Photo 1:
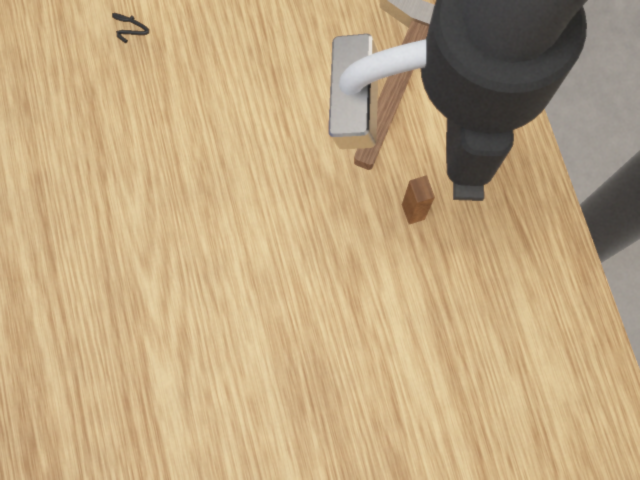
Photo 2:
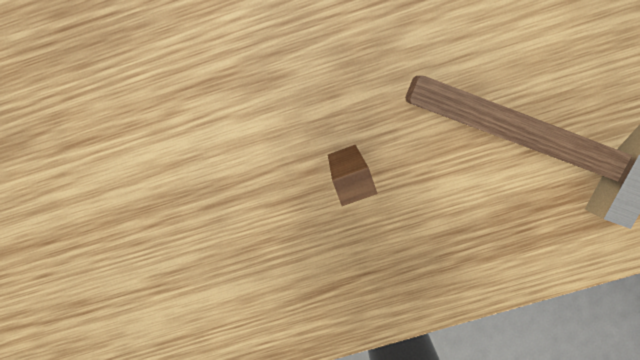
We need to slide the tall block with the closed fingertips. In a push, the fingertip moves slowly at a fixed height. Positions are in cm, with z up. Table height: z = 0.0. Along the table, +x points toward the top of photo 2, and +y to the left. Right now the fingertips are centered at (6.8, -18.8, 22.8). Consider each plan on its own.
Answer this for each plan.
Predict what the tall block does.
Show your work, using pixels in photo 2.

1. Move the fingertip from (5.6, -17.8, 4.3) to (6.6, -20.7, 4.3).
Center of mass: (349, 171)
Path: (298, 195) to (342, 179)
The push is 4.3 cm up, and the edge of the base is 1.1 cm past the center of mass.
Tipping takes table friction over about 0.3, and most tables have more.
Answer: It starts to tip over.

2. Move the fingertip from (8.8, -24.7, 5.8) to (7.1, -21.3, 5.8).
Center of mass: (349, 171)
Path: (411, 149) to (353, 178)
The push is 5.8 cm up, and the edge of the base is 1.1 cm past the center of mass.
Tipping takes table friction over about 0.2, and most tables have more.
Answer: It starts to tip over.
